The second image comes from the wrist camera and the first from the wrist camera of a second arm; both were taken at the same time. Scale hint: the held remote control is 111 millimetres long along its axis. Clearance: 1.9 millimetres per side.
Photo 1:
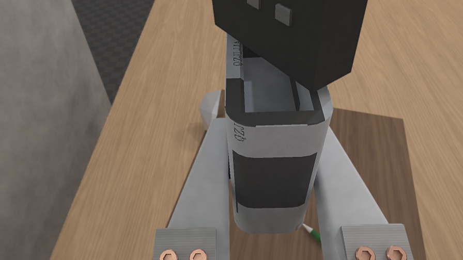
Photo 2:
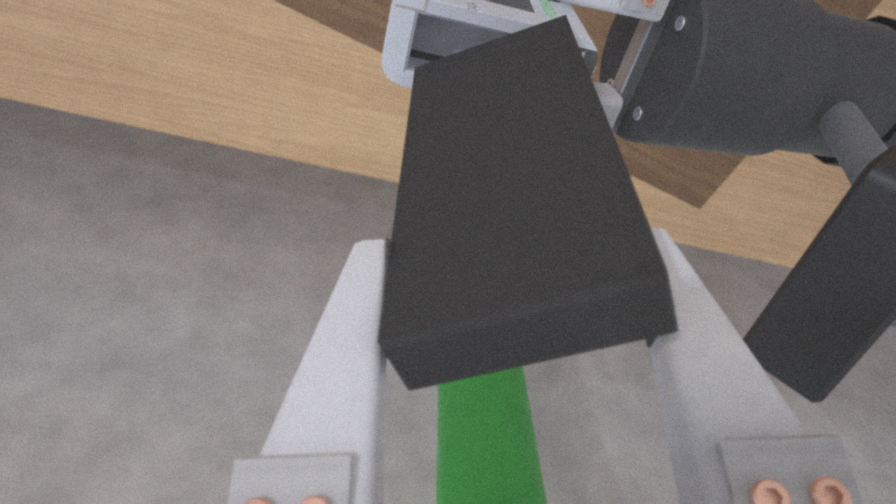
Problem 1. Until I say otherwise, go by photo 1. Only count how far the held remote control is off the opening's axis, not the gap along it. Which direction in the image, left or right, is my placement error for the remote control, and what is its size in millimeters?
Right, 1 mm
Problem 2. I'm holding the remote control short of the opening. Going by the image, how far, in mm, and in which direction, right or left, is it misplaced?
1 mm, right
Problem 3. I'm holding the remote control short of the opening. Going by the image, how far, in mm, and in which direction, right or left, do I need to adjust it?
1 mm, left
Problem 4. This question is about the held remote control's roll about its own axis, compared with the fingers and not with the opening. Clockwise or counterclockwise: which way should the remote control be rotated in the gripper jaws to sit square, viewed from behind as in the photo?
Clockwise
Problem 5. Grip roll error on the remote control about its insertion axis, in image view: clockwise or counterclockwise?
counterclockwise
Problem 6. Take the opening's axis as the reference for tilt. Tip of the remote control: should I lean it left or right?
Left.
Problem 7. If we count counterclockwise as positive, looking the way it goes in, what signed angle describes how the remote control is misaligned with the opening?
34°
